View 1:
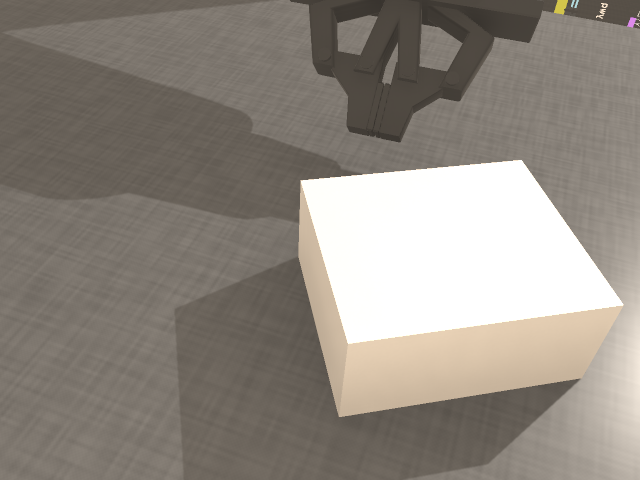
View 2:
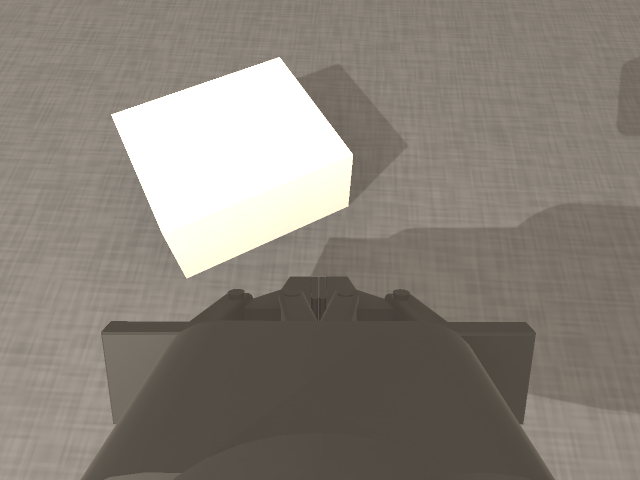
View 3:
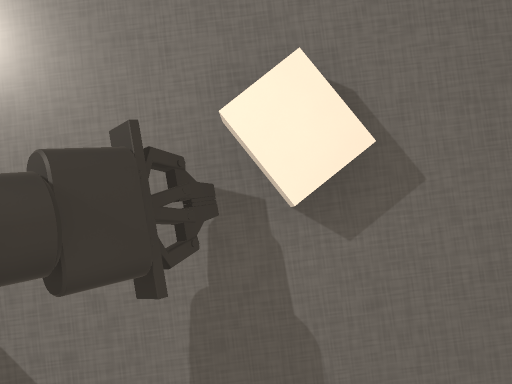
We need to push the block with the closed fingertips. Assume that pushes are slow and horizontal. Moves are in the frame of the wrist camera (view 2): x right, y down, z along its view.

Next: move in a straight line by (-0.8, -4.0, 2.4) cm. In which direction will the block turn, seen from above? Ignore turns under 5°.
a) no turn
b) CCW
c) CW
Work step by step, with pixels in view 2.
The push goes from (318, 290) to (297, 176).
In view 2, it goes mostly up.
The center of mass is at (235, 162). Projected to the push's height, it's at (233, 155).
The push's line passes right of the center of mass.
Pushing up, right of the center of mass, turns it counterclockwise.
Answer: b

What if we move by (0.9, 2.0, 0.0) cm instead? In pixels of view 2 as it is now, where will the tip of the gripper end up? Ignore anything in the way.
(346, 353)

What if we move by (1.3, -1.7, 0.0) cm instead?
(358, 238)

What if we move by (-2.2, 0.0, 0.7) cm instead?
(252, 288)

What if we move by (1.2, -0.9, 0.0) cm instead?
(355, 263)
